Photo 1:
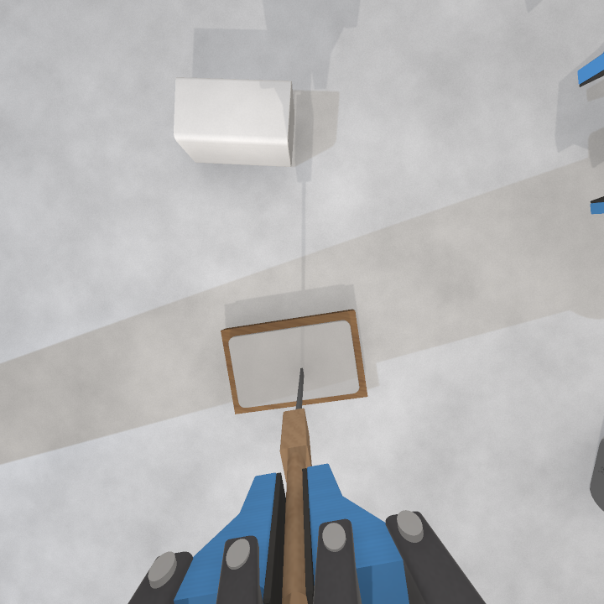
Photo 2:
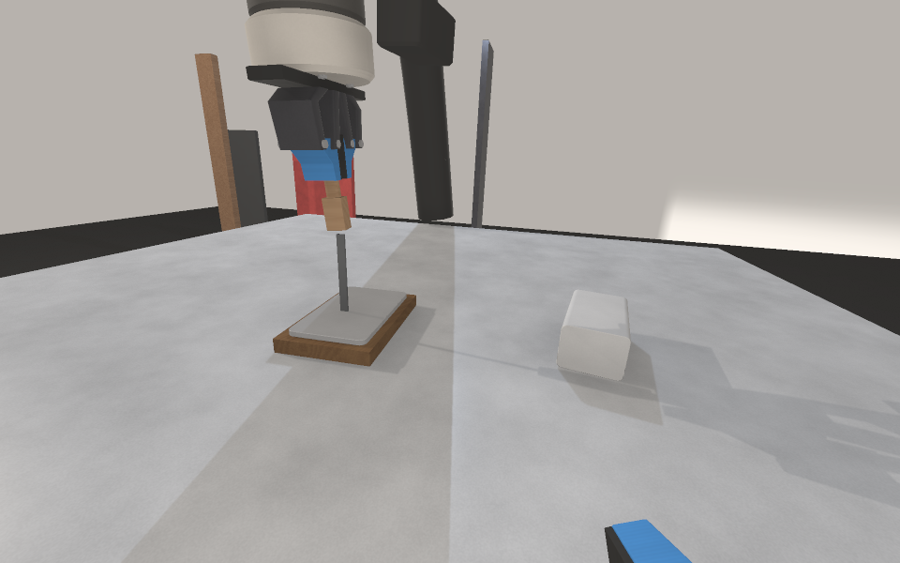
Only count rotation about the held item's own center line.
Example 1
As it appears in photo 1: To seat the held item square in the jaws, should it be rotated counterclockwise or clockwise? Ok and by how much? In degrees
0°
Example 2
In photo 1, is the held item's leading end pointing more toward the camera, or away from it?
away
